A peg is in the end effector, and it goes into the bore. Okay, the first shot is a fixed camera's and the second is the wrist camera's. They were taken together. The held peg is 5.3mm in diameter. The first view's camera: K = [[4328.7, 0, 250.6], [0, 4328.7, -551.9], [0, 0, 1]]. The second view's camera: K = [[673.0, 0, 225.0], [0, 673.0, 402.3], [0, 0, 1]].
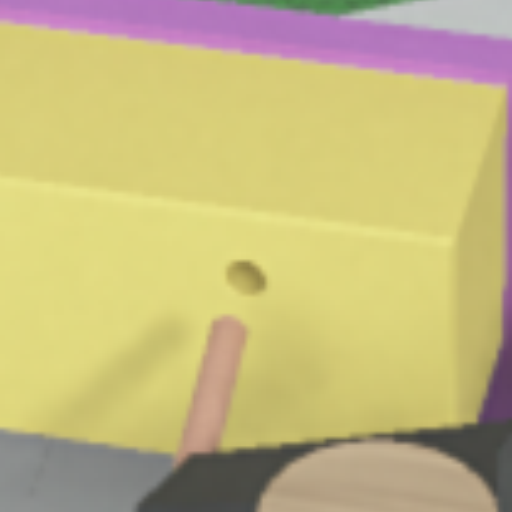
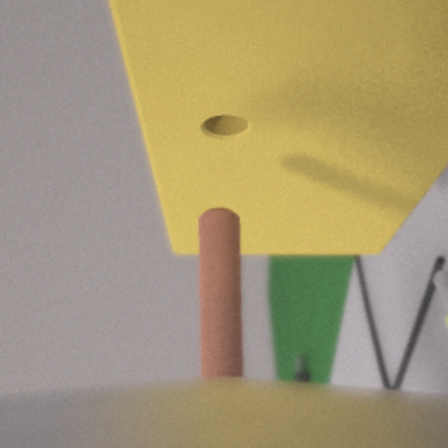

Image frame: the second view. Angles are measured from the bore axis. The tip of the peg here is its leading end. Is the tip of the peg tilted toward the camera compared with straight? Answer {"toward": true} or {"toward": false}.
{"toward": false}
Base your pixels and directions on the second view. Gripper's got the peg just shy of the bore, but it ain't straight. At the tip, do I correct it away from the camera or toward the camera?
Toward
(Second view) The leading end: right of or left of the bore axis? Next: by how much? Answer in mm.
left, 0.9 mm
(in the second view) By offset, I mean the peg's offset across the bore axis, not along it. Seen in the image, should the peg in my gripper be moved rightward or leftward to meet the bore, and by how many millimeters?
Rightward, 0.9 mm
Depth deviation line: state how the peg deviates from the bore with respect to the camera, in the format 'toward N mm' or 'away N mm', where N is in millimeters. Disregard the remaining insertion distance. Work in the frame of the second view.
toward 0.8 mm
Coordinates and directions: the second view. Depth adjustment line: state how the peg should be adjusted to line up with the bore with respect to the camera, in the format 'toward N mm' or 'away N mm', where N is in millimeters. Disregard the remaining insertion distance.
away 0.8 mm
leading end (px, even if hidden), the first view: (229, 327)
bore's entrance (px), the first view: (245, 280)
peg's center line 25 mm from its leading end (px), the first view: (198, 448)
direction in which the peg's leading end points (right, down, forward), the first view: [0.16, -0.46, 0.88]
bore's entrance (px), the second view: (226, 127)
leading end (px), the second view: (219, 214)
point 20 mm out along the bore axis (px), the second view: (226, 278)
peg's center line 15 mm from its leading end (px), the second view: (221, 328)
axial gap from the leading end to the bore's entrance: 11.9 mm
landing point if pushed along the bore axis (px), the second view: (219, 124)
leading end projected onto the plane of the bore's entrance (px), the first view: (250, 275)
